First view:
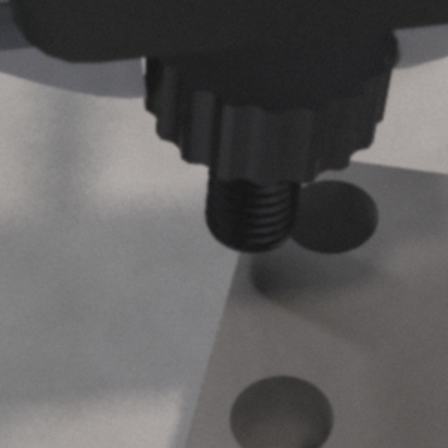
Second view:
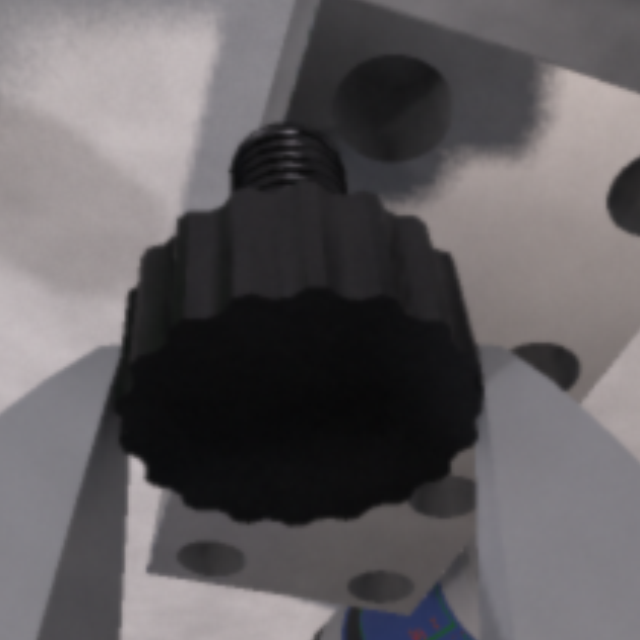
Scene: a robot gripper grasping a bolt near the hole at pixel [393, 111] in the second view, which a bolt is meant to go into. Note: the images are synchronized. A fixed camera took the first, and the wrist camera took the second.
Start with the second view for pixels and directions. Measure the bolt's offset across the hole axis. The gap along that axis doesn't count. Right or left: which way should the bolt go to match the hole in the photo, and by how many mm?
Right, 17.9 mm
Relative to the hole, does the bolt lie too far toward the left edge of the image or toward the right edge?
It lies too far toward the left edge.
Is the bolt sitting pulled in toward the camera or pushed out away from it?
Pushed out away from the camera, 7.2 mm.
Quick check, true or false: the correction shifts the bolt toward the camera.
True
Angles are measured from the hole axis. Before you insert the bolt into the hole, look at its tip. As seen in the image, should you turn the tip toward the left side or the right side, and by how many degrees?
The right side, 6.1 degrees
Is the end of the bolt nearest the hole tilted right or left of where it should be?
left
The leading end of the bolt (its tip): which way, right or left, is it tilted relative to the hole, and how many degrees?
Left, 6.1°
